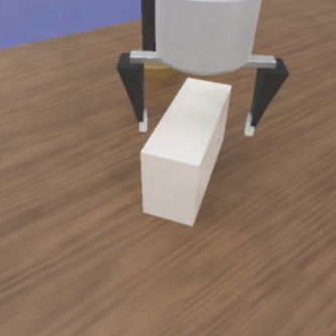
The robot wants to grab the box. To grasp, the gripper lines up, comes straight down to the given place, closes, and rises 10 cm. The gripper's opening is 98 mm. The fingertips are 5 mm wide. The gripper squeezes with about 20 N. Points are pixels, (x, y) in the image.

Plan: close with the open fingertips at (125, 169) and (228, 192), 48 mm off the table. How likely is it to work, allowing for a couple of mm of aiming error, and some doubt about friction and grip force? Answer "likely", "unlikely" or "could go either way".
likely
